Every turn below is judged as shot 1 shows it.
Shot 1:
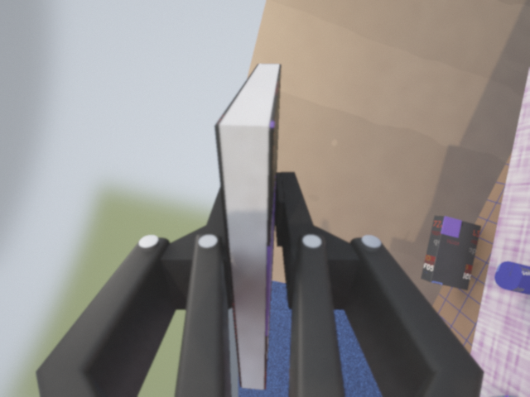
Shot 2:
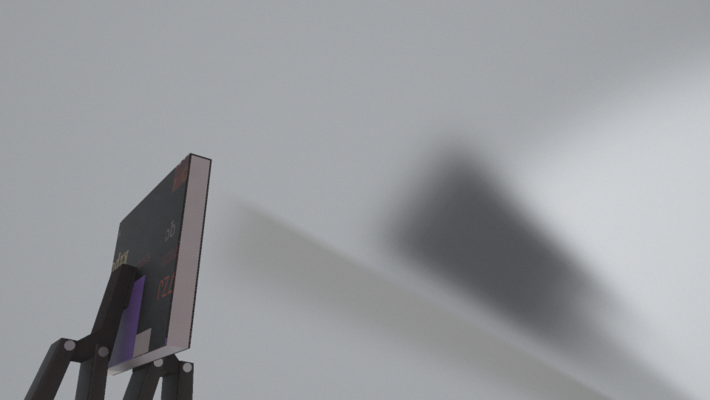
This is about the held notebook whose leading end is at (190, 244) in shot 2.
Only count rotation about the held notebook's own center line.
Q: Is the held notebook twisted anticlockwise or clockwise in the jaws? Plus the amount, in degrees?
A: clockwise, 4.7°
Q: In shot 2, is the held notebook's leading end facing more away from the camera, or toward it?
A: toward
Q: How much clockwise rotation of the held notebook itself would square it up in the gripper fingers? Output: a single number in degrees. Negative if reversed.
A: -4.7
